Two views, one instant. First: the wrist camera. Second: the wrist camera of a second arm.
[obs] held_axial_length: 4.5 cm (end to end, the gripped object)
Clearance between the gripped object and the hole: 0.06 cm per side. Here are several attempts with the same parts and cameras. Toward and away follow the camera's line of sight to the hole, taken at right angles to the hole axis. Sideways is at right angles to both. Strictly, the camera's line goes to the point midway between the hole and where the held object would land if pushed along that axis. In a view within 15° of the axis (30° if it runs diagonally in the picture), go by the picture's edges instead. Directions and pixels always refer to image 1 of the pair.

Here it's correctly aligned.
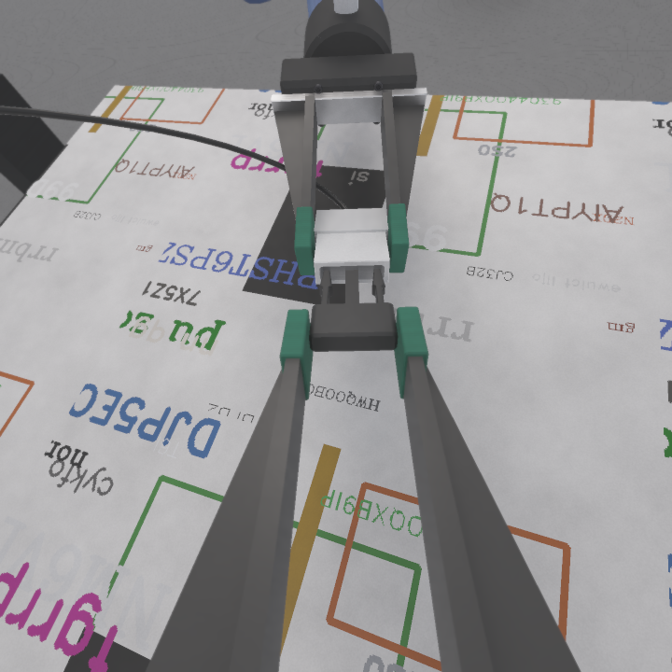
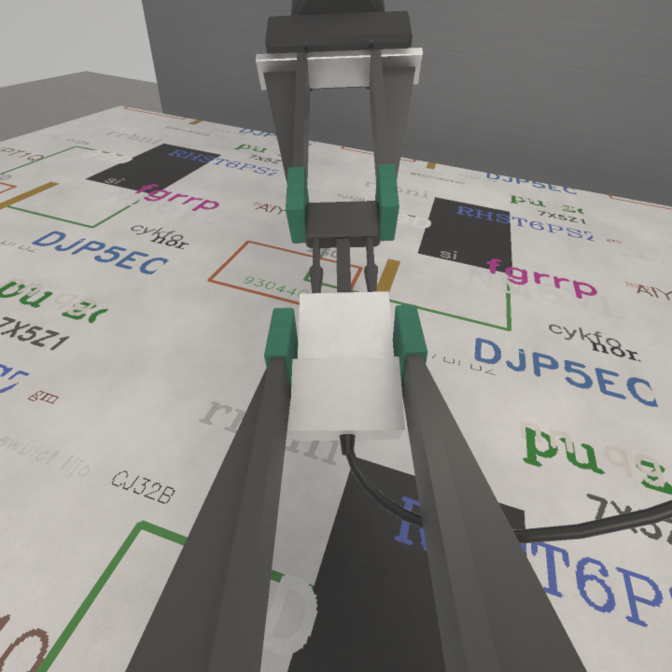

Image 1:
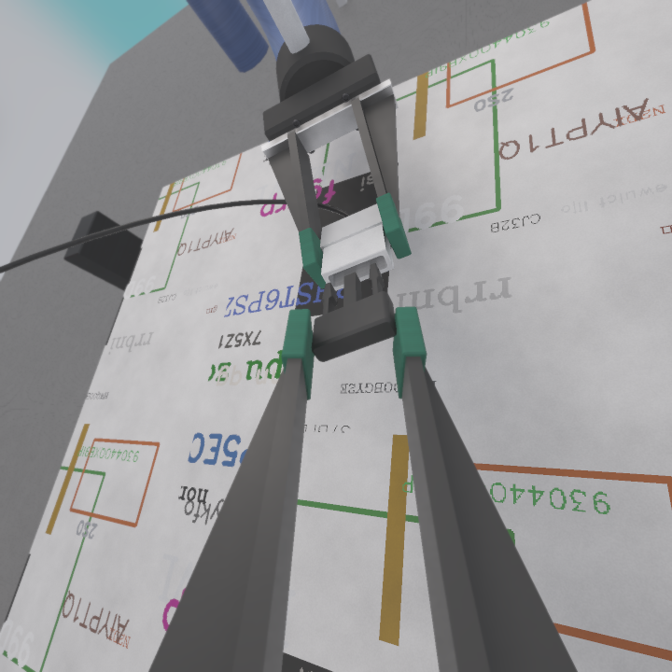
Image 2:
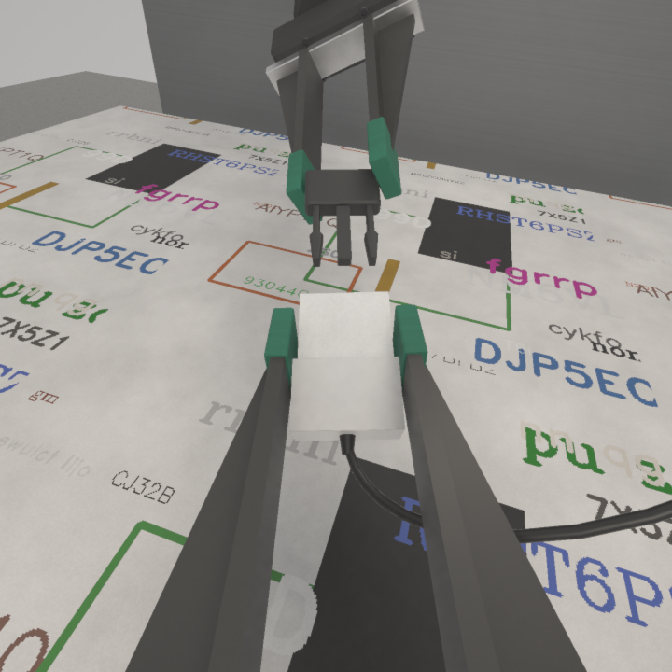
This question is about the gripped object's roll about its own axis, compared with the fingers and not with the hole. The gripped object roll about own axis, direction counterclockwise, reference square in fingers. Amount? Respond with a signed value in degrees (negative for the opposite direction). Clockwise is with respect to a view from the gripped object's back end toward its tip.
+24
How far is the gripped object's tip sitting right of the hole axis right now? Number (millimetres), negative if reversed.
-2
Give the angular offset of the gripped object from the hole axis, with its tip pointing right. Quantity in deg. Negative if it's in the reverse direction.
0
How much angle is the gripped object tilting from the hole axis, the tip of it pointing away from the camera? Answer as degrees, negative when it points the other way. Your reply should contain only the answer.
+2
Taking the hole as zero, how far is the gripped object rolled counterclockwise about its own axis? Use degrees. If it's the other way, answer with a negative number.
+2
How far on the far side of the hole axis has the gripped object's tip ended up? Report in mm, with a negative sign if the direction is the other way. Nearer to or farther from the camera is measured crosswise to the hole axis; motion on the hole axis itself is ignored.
-5
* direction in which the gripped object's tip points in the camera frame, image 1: [0.03, -0.61, 0.79]

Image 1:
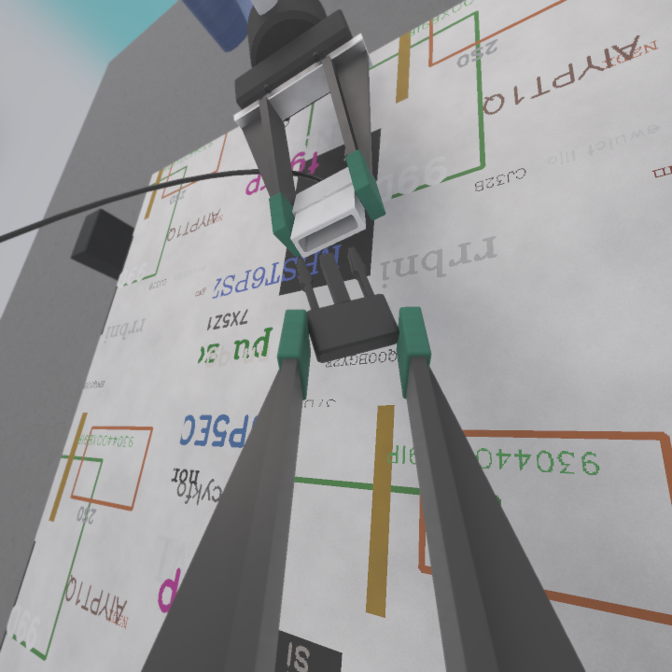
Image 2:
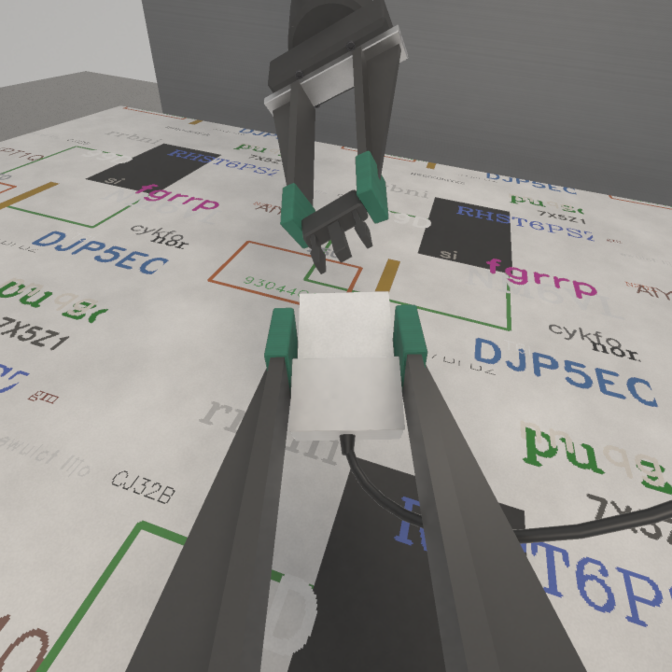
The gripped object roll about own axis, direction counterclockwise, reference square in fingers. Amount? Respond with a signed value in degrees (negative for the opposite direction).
-3
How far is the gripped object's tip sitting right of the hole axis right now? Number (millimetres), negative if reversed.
0
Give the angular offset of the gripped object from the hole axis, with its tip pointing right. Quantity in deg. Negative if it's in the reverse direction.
-19
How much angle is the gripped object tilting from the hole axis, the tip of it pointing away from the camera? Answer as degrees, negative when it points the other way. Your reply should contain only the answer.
-17
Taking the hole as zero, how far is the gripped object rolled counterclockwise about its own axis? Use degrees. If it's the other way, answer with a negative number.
-25
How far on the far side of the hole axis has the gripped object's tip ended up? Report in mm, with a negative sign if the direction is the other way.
0
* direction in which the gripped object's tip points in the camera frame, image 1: [-0.28, -0.82, 0.49]

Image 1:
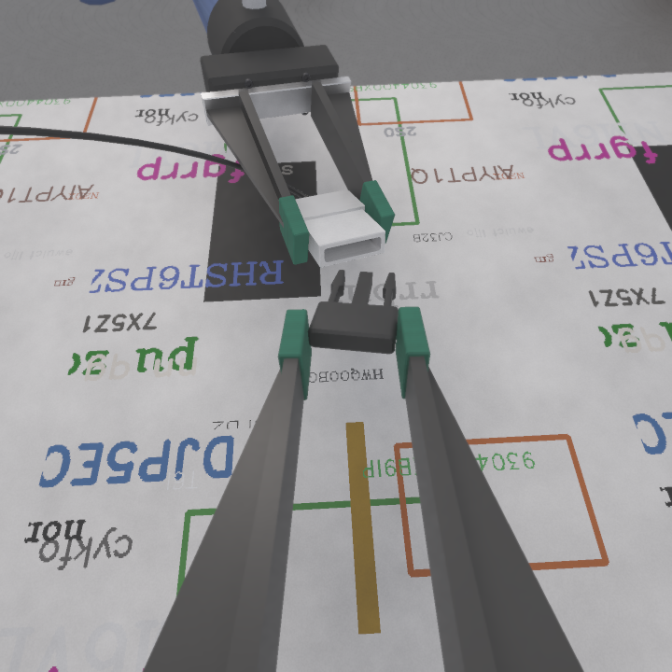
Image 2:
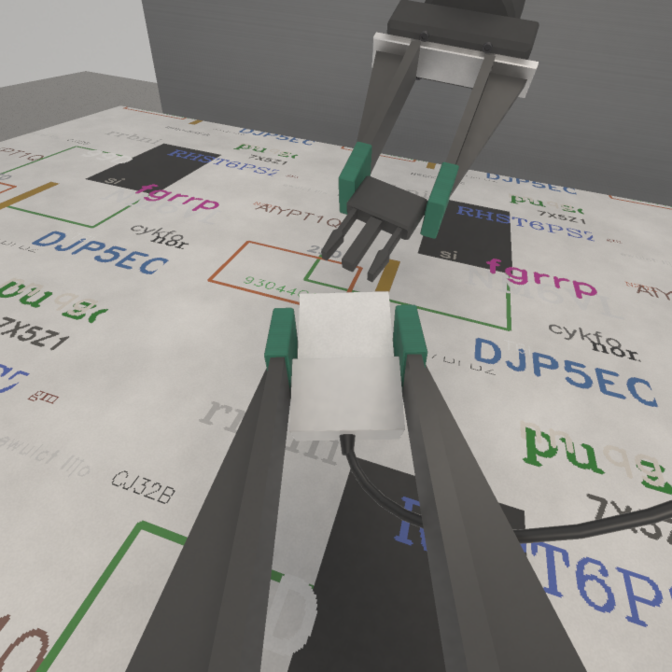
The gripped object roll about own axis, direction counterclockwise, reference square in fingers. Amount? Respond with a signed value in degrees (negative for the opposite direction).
0
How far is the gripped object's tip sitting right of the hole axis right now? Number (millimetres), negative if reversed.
-3
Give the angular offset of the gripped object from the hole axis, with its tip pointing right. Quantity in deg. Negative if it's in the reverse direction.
+25
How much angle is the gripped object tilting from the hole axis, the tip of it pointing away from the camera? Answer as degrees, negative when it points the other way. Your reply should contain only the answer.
+20
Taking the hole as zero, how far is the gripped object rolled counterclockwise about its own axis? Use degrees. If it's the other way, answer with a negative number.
0
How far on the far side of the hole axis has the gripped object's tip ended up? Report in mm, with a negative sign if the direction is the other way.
+2
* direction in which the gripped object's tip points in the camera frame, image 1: [0.18, -0.63, 0.76]
